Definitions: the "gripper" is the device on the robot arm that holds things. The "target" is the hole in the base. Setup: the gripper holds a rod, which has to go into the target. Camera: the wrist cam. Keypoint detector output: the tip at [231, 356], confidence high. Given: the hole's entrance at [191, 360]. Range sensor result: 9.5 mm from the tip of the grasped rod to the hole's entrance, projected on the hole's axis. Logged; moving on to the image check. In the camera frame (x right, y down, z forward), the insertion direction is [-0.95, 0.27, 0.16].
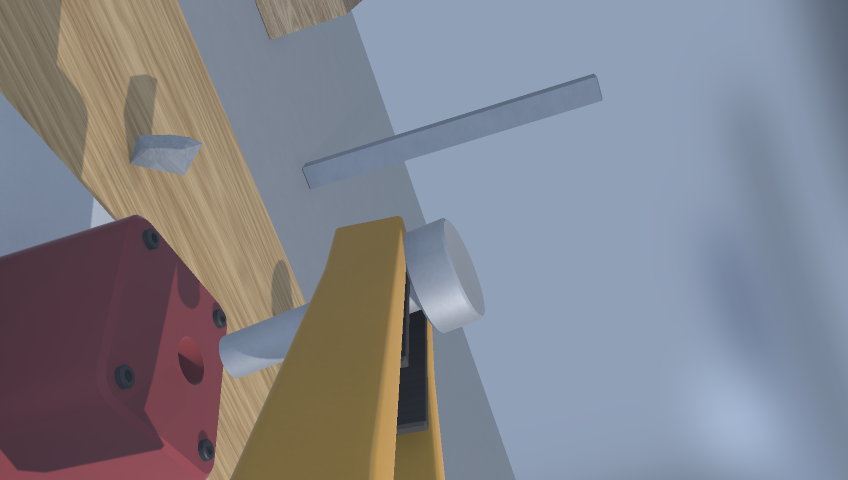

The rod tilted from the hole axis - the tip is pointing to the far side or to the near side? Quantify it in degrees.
Far side, 4°
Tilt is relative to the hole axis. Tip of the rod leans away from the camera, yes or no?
Yes
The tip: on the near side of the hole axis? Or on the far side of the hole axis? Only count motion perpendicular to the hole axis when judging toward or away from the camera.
Near side
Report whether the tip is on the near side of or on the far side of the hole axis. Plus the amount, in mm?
Near side, 1.8 mm
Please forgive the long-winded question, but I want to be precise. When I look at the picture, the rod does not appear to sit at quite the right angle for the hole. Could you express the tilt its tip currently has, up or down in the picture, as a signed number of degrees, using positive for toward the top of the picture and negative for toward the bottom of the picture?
-5°
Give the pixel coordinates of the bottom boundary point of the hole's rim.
[197, 385]
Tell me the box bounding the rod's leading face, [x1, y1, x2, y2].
[218, 335, 244, 378]
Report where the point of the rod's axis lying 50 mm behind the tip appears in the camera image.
[461, 268]
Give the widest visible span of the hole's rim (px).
50 px
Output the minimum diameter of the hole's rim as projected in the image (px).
24 px
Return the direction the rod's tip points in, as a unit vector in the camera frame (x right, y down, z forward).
[-0.91, 0.36, 0.22]
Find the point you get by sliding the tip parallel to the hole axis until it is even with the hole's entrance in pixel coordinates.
[188, 368]
